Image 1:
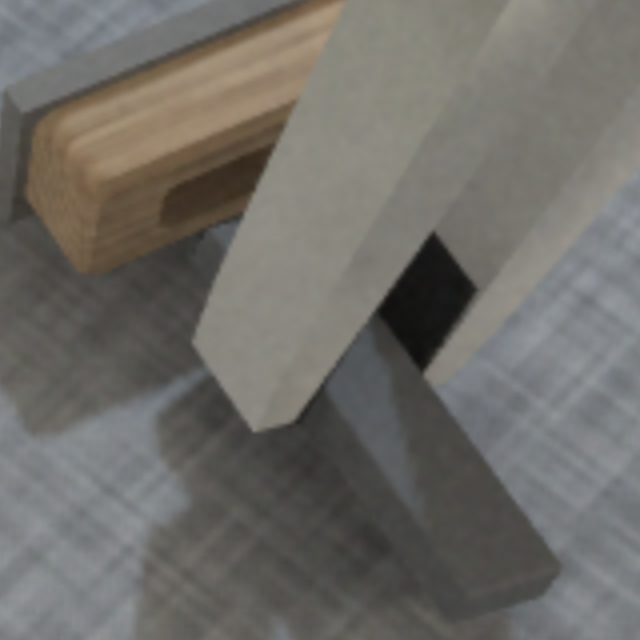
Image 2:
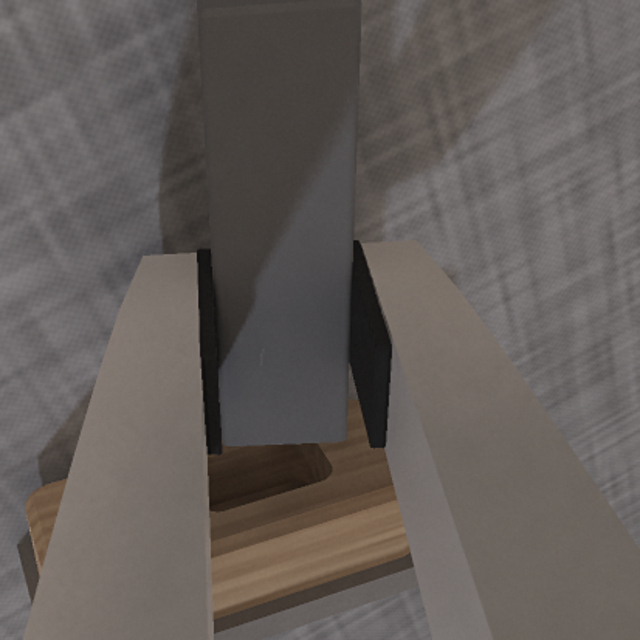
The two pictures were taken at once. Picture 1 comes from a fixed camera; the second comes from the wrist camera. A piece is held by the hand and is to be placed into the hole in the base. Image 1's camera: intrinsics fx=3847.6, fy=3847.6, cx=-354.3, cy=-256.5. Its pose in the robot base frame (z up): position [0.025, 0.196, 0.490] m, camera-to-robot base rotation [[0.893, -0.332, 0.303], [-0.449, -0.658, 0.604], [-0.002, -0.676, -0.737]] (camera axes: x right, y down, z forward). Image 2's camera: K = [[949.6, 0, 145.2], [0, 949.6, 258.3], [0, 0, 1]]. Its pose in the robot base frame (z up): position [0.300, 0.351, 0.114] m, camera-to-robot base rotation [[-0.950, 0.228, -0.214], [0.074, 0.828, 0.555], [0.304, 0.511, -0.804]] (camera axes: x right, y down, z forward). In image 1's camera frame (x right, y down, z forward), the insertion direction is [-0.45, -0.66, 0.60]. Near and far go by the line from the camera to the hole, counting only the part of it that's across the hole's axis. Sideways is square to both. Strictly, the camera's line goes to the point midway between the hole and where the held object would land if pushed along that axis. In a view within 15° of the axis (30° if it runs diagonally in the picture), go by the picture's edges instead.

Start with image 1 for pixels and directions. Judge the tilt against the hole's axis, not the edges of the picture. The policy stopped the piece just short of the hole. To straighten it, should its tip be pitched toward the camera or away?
Its tip should be pitched away from the camera.
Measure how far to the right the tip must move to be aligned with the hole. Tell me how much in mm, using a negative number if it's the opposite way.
2
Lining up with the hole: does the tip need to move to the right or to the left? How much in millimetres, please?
2 mm right
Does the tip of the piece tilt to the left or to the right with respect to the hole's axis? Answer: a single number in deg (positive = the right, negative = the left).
1
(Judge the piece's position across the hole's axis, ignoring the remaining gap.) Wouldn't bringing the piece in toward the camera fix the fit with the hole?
No
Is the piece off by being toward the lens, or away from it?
Toward the lens, 3 mm.
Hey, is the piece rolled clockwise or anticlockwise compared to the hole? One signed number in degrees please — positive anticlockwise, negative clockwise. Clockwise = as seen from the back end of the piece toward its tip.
-19
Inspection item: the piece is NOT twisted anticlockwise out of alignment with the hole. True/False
True
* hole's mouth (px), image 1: (224, 184)
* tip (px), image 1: (244, 230)
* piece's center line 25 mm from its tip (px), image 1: (337, 360)
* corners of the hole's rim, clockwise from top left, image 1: (164, 189), (291, 134), (282, 179), (156, 234)
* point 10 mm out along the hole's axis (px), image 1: (259, 233)
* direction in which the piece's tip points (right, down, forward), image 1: [-0.45, -0.68, 0.58]
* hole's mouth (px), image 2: (259, 470)
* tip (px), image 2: (282, 430)
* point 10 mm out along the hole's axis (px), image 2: (258, 425)
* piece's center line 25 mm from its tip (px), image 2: (280, 297)
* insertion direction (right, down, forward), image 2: [0.07, 0.83, 0.56]
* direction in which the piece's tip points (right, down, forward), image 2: [0.09, 0.85, 0.53]
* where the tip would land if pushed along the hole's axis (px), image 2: (282, 475)
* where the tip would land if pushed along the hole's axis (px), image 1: (209, 182)
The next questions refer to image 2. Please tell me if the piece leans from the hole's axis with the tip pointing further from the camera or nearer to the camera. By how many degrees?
2° nearer
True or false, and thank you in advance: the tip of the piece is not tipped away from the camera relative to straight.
True
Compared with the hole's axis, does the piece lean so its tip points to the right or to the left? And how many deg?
1° right
